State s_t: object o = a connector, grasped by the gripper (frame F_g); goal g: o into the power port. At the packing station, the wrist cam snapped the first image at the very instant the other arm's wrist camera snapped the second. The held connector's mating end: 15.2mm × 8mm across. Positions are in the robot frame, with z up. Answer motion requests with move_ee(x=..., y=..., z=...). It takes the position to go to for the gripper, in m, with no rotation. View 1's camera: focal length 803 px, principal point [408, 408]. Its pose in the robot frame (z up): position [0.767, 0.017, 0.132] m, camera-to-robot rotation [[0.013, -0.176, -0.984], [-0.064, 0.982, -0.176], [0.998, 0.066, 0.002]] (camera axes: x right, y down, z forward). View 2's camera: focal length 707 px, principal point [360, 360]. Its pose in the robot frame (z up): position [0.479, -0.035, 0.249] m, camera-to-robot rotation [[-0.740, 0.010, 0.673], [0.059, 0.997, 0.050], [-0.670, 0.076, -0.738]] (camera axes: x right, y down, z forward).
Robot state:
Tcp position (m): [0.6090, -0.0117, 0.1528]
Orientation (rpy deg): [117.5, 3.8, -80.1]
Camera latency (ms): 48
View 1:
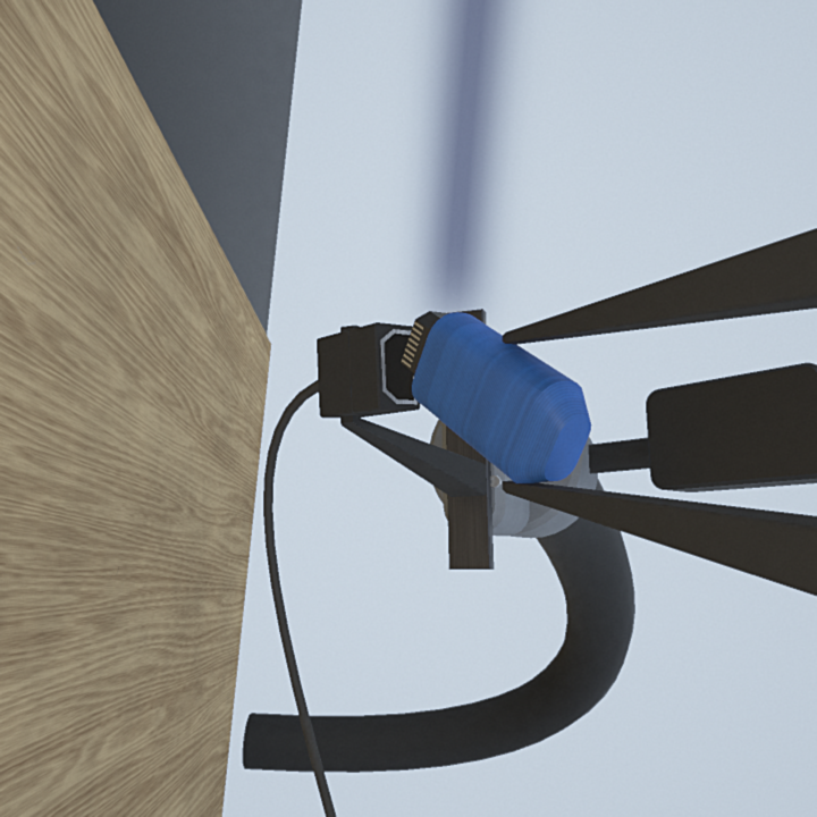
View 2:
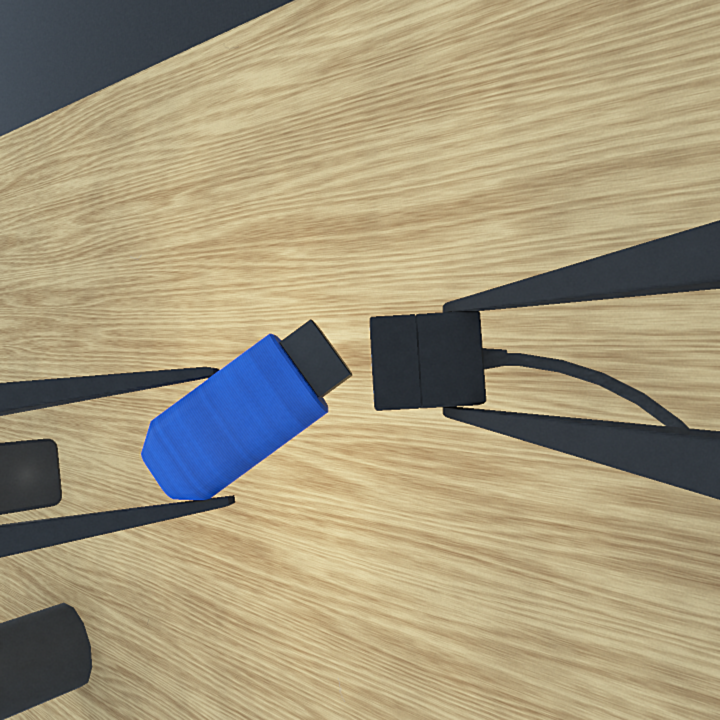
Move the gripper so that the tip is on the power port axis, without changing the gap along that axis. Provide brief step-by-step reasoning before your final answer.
Now at [0.6090, -0.0117, 0.1528]
Move by [-0.0007, 0.0044, 0.0008]
x: 0.6090 - 0.0007 = 0.6083
y: -0.0117 + 0.0044 = -0.0073
z: 0.1528 + 0.0008 = 0.1536
=> move_ee(x=0.6083, y=-0.0073, z=0.1536)
